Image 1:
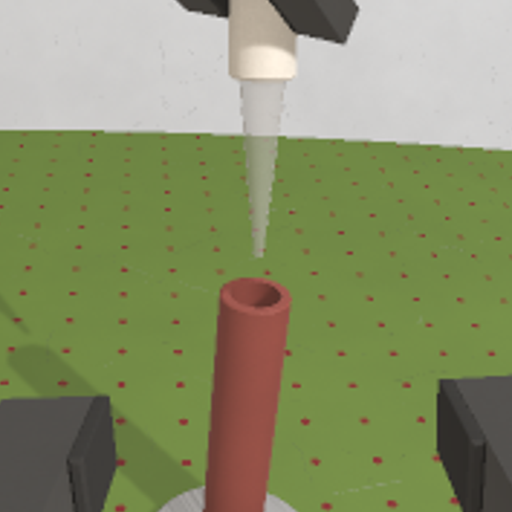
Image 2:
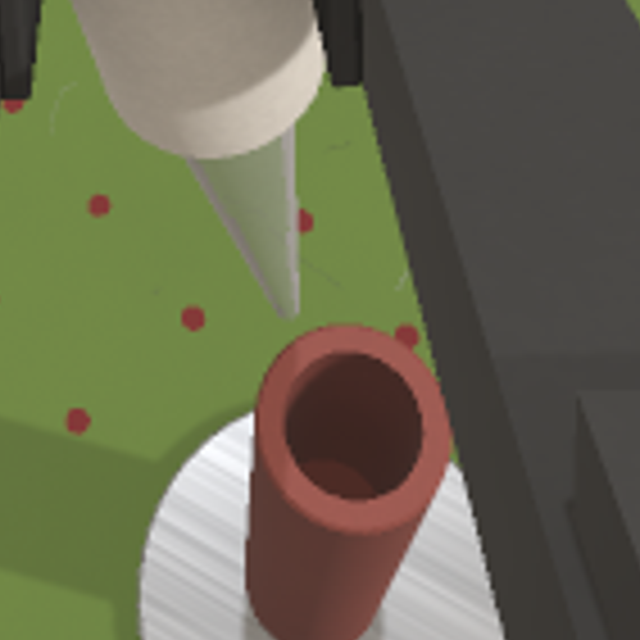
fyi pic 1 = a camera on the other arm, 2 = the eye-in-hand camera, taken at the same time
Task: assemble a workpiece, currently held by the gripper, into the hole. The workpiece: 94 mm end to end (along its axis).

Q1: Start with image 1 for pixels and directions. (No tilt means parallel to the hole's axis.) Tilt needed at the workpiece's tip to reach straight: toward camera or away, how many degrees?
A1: Away, 9°
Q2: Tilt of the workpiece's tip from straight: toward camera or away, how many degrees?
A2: Toward, 9°
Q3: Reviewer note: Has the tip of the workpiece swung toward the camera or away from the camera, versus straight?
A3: The tip has swung 9° toward the camera.
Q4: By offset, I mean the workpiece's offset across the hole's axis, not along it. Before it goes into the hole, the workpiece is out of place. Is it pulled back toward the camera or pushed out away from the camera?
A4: Pushed out
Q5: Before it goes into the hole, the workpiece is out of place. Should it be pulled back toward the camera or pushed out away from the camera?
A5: Pulled back
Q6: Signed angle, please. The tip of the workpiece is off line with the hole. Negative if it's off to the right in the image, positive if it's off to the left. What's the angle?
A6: -4°
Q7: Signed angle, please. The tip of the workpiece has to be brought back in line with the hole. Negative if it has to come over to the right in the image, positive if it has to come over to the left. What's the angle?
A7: 4°
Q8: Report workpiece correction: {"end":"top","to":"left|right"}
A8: {"end":"top","to":"right"}
